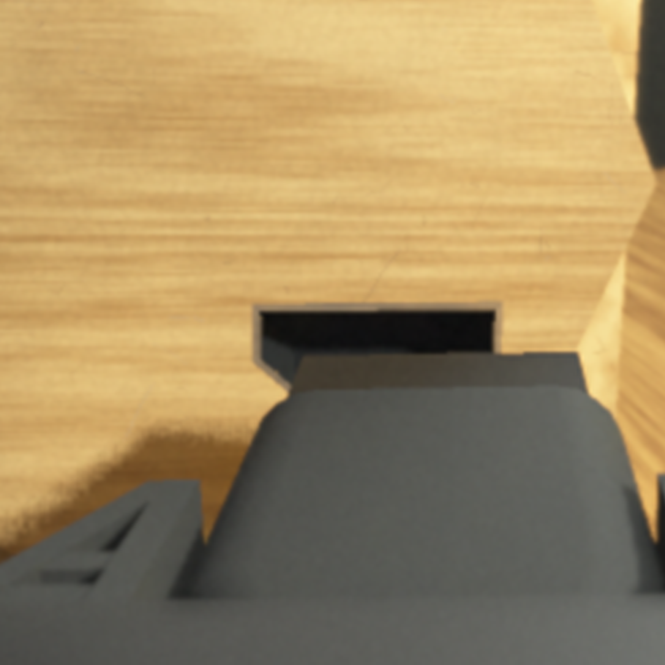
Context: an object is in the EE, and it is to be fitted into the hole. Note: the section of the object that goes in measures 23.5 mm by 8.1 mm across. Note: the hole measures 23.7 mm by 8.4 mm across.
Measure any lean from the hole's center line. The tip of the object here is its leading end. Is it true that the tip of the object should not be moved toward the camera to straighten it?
No
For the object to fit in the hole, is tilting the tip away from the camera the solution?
No
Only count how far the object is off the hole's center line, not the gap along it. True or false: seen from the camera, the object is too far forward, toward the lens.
True
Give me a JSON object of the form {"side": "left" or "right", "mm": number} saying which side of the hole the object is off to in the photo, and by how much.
{"side": "right", "mm": 5}
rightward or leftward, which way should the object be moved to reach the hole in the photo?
leftward
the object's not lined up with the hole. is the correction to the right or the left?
to the left
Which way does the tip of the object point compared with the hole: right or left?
Right
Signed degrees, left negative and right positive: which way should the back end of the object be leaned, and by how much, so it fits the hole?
+6.8°
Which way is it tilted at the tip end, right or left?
right
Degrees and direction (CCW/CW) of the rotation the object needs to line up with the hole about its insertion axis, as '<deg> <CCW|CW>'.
2.8 CW
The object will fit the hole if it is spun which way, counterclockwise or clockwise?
clockwise
